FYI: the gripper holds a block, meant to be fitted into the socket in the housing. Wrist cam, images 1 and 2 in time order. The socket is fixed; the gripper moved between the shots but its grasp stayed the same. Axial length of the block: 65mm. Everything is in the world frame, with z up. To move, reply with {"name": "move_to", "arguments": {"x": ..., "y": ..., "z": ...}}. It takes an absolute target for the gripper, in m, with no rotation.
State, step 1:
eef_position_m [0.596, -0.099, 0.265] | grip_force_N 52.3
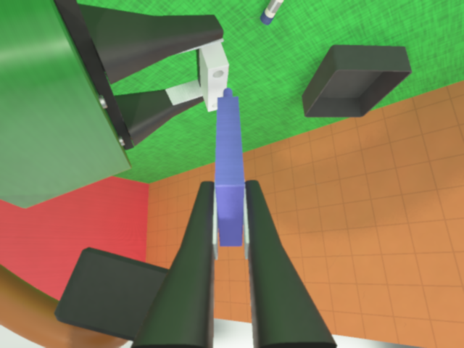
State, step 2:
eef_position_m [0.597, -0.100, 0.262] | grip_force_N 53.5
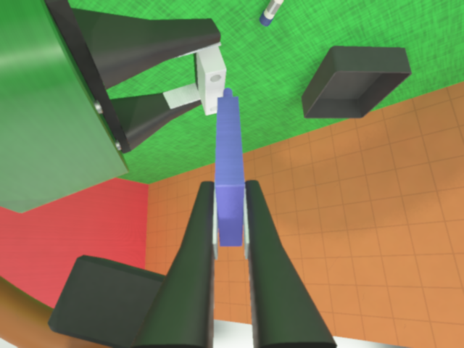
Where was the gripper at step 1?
[0.596, -0.099, 0.265]

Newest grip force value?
53.5 N

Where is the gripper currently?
[0.597, -0.100, 0.262]

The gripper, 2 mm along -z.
{"name": "move_to", "arguments": {"x": 0.597, "y": -0.100, "z": 0.260}}
